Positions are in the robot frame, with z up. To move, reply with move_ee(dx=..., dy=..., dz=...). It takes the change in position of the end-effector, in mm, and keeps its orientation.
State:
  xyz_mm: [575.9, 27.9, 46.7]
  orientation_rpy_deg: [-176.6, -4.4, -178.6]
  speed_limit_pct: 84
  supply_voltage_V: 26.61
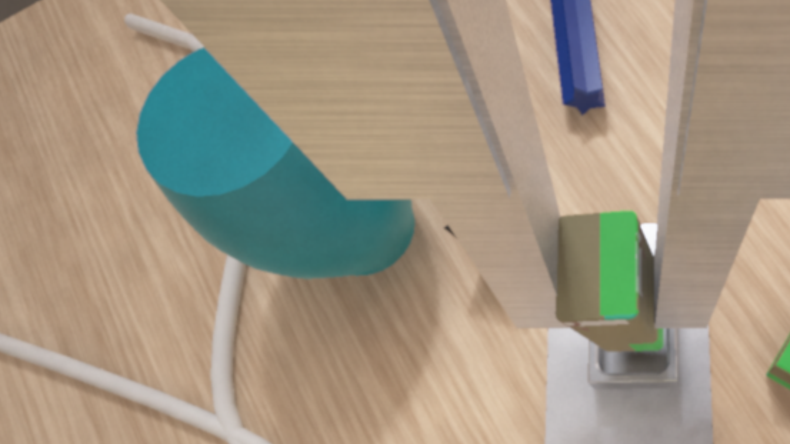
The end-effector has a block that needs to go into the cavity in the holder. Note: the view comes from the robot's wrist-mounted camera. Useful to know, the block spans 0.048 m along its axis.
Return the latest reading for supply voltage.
26.61 V
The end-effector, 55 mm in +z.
move_ee(dx=0.0, dy=0.0, dz=55.0)
